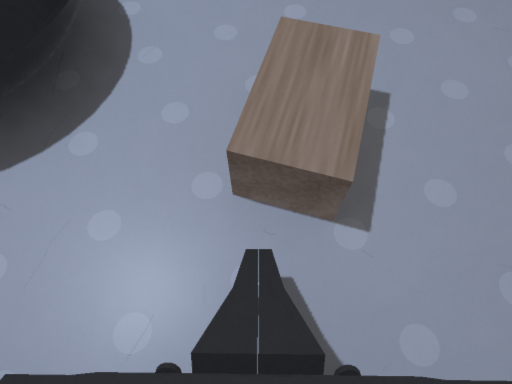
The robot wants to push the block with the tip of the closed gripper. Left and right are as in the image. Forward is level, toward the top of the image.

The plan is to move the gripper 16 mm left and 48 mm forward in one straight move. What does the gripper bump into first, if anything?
The block

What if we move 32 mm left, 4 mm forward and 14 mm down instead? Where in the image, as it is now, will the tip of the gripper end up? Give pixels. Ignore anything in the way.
[181, 267]

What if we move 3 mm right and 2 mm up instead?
[267, 268]
